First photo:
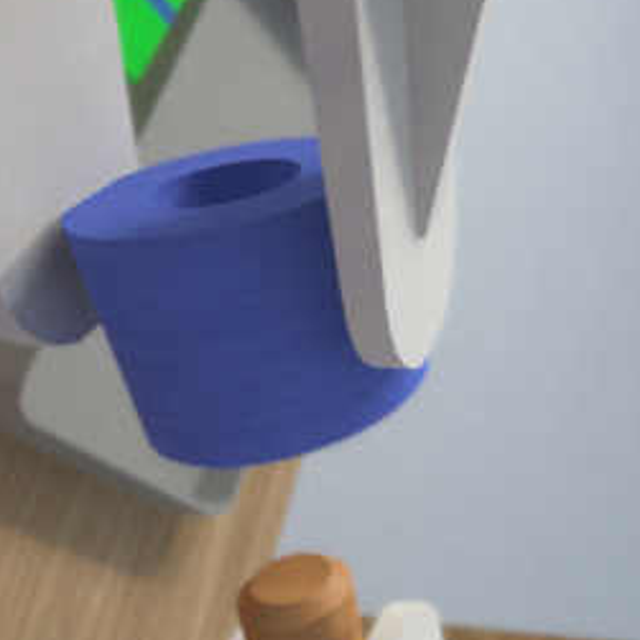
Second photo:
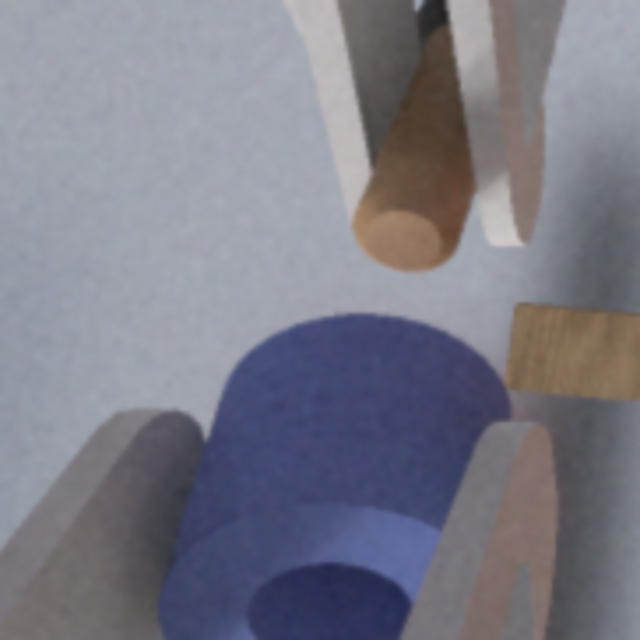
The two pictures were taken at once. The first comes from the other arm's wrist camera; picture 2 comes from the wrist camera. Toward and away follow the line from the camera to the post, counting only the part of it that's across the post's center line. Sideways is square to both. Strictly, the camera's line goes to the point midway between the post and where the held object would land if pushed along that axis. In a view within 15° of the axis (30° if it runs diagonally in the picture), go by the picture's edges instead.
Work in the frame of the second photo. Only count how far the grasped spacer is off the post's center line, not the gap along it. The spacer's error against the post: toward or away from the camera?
Away

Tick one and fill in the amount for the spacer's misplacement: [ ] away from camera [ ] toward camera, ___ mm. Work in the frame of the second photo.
Away from camera, 4.7 mm

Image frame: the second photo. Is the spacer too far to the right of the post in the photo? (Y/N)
Y

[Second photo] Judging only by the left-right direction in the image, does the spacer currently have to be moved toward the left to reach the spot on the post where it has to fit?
Yes

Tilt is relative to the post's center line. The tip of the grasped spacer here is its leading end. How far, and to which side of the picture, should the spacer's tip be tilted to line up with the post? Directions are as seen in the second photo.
6.3° to the right

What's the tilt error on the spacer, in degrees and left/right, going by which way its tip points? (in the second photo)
6.3° left
